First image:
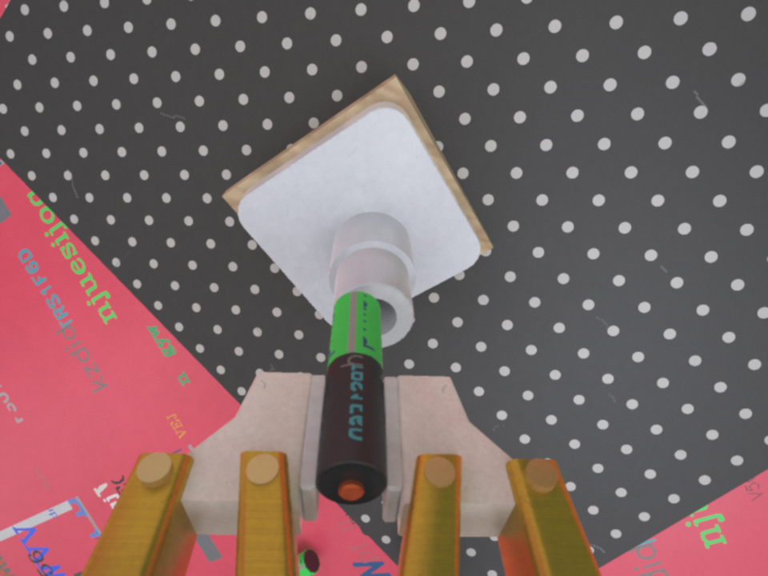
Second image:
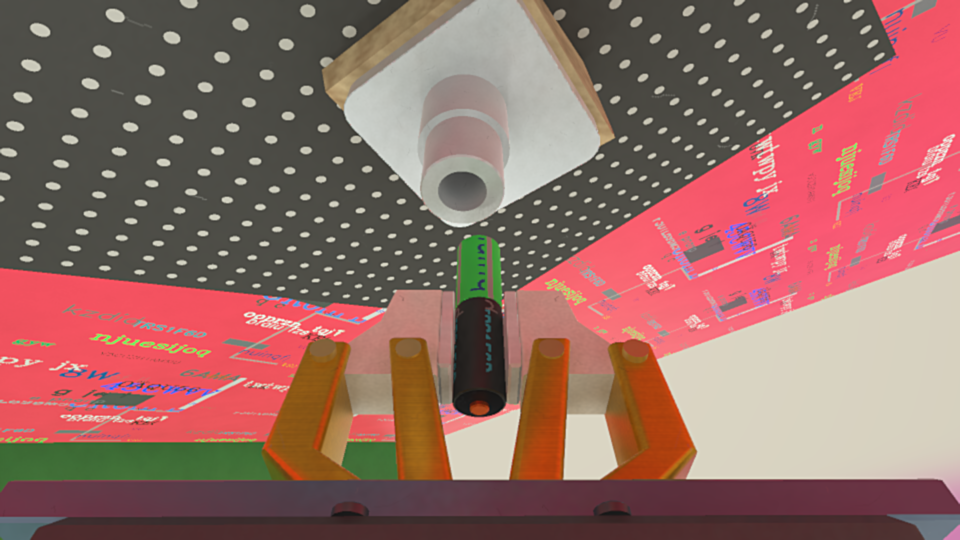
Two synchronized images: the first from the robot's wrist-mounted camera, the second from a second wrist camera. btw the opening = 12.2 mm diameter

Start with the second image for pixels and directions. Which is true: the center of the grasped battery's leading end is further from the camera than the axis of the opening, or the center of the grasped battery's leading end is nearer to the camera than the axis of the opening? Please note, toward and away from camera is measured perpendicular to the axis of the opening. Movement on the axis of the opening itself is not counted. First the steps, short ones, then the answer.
The second image: tip at (478, 250), opening at (462, 191)
The first image: tip at (357, 309), opening at (373, 318)
Let g be the gap along the axis, d the offset away from the second image's camera, and s the offset to the right in the second image
s ≈ 4.2 mm
In the second image it looks 14.1 mm out along the axis: 0.59 g + 0.8 d - 0.02 s = 14.1
In the first image it looks -1.9 mm out along the axis: 0.6 g - 0.8 d - 0.06 s = -1.9
Solving: g = 10.5 mm, d = 10.0 mm
Answer: further
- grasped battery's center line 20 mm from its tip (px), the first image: (355, 371)
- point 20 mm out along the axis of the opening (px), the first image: (373, 372)
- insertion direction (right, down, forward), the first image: [-0.02, -0.55, 0.84]
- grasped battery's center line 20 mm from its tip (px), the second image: (479, 310)
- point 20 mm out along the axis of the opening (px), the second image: (460, 245)
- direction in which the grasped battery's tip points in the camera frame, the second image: [-0.01, -0.71, 0.70]
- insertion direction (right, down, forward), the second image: [-0.01, -0.71, 0.70]
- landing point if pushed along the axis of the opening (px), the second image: (478, 223)
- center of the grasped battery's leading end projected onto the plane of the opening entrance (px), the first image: (358, 284)
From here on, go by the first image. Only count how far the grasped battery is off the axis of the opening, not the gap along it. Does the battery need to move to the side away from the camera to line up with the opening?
Yes
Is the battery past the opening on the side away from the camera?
No
